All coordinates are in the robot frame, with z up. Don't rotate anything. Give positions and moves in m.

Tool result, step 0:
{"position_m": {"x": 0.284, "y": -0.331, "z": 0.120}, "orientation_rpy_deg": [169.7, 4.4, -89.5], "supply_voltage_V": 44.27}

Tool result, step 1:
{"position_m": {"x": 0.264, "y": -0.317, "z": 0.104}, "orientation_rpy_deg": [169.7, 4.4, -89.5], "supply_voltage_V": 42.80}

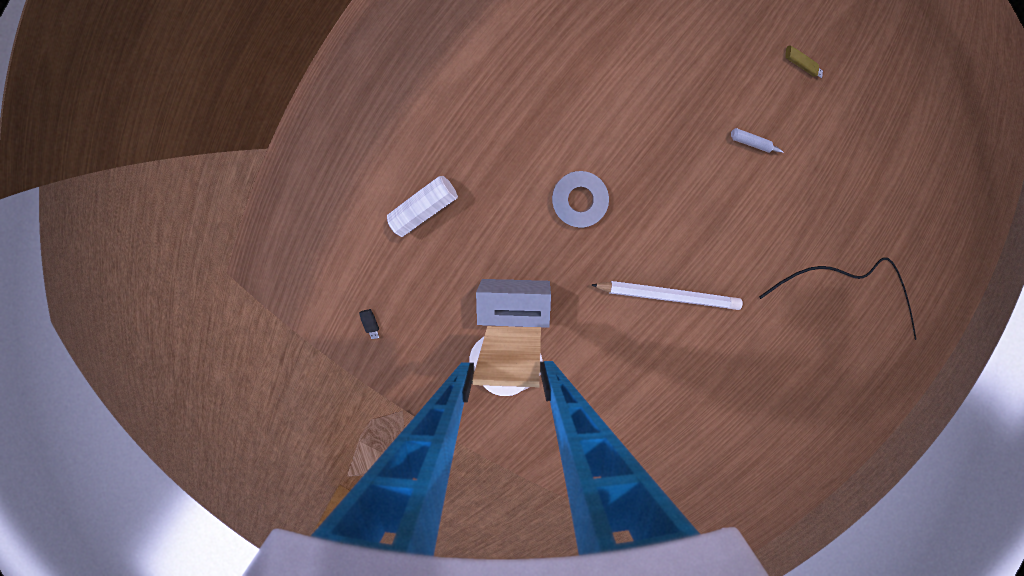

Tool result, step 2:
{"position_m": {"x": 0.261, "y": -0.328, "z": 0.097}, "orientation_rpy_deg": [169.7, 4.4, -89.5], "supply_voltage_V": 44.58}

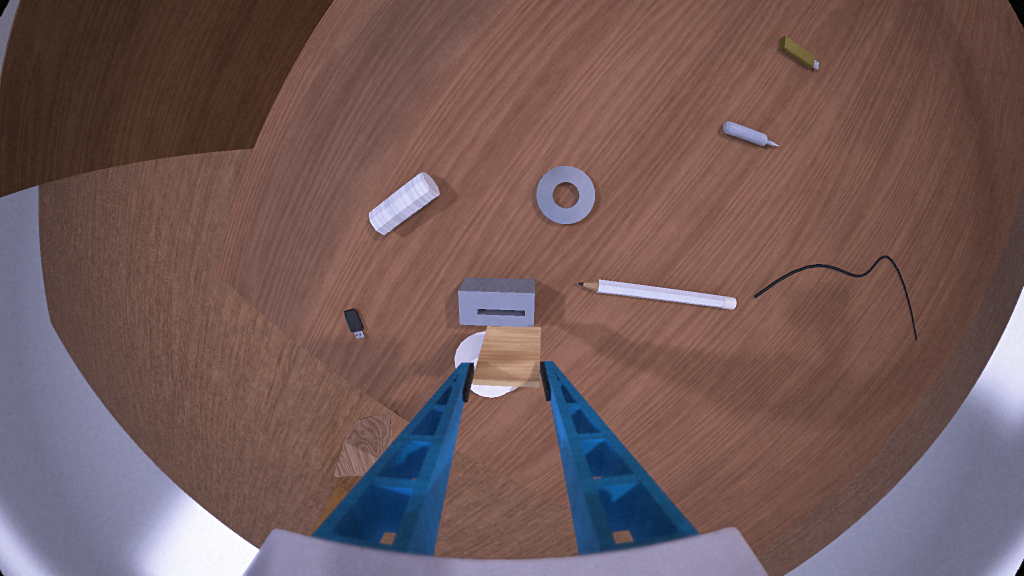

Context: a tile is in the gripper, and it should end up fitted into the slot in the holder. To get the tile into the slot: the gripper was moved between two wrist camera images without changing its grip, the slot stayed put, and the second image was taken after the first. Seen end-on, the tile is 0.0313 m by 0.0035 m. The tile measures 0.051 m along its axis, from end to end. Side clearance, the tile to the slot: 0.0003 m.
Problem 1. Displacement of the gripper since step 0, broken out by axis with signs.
{"x": -0.023, "y": 0.003, "z": -0.023}
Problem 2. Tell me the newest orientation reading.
[169.7, 4.4, -89.5]
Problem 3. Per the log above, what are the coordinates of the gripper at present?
{"x": 0.261, "y": -0.328, "z": 0.097}
